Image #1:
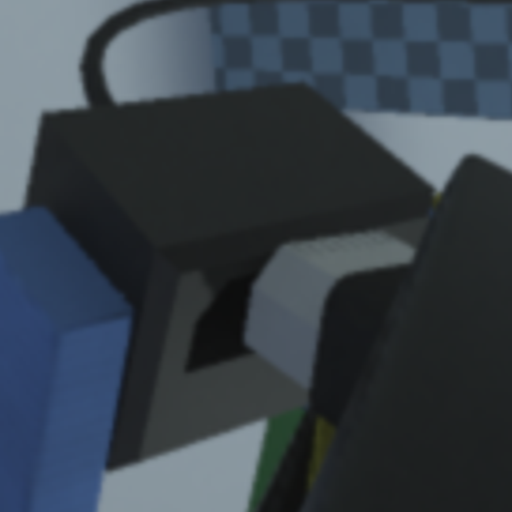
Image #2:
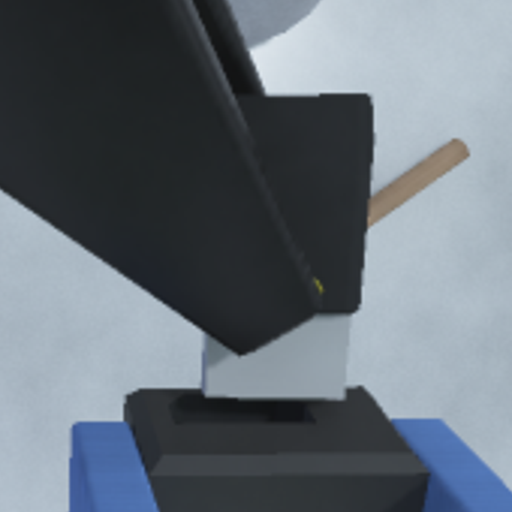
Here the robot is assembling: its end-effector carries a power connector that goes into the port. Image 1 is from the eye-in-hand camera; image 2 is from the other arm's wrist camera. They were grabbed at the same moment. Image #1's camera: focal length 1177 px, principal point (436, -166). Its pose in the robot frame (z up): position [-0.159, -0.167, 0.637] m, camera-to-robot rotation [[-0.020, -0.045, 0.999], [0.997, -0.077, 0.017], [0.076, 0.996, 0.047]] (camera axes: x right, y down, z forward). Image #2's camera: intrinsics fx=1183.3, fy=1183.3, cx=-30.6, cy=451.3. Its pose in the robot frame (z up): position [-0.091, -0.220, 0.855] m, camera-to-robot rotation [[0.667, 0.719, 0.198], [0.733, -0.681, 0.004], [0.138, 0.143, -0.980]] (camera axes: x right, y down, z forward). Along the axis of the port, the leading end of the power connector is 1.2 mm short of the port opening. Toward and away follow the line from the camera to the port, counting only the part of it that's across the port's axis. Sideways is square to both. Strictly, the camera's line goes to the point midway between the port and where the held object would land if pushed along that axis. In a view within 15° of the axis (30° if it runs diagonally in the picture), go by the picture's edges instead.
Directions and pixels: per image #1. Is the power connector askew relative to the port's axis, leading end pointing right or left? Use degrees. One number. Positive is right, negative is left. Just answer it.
-9

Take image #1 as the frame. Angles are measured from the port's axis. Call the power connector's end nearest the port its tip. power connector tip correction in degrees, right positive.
9

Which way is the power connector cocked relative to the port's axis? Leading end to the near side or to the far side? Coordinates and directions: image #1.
Far side

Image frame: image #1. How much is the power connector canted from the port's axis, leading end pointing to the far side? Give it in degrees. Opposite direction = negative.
8

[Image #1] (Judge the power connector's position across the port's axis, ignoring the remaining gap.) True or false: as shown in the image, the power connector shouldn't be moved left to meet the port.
False

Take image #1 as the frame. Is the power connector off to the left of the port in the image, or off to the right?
It's off to the right.
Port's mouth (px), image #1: (275, 308)
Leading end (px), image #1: (324, 281)
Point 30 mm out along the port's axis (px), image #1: (456, 507)
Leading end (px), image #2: (268, 391)
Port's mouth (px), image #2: (238, 407)
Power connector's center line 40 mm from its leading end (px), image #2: (287, 107)
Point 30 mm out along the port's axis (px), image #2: (259, 202)
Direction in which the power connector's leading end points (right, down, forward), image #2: [0.00, 0.97, 0.26]
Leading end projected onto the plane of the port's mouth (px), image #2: (267, 399)
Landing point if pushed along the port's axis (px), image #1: (318, 275)
